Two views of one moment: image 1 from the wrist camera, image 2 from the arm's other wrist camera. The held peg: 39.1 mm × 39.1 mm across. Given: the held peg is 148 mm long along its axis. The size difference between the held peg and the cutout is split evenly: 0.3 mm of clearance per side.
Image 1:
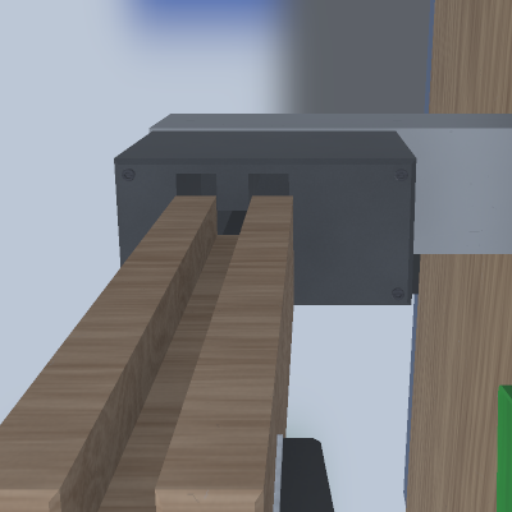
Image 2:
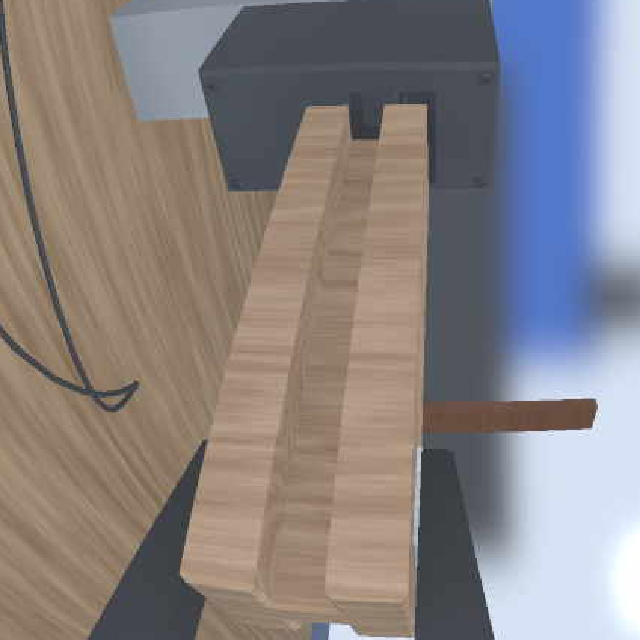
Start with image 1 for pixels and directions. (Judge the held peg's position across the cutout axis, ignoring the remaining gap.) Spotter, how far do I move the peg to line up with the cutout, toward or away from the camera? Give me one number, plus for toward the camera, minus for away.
+3.1 mm

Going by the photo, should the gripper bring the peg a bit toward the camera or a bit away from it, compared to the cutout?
A bit toward the camera, 3.1 mm.

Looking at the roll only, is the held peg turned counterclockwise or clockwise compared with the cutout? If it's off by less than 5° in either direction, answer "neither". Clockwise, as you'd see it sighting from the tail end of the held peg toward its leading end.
neither

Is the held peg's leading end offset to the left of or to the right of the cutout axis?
right

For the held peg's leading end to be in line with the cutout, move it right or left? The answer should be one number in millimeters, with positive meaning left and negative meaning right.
3.4

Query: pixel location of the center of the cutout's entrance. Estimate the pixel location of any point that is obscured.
(233, 227)

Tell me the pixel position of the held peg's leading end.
(235, 251)

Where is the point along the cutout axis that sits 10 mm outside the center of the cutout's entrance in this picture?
(230, 236)

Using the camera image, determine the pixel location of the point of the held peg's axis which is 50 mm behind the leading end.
(216, 312)

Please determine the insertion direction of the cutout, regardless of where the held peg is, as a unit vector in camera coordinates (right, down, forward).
[0.00, -0.21, 0.98]

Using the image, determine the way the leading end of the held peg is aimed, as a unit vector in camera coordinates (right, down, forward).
[0.00, -0.21, 0.98]

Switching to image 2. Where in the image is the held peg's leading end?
(370, 152)

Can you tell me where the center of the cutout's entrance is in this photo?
(381, 139)

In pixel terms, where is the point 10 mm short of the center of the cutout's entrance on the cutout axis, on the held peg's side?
(378, 155)

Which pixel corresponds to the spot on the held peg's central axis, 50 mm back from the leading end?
(354, 256)

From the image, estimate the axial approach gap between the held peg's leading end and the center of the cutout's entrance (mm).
13.7 mm

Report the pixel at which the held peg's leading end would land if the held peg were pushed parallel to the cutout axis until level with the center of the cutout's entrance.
(374, 130)

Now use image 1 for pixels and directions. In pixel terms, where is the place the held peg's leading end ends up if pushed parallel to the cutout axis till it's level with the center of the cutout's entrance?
(239, 238)

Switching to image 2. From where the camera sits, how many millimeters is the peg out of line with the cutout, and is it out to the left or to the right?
2.9 mm, to the left

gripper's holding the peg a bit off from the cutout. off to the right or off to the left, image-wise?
to the left
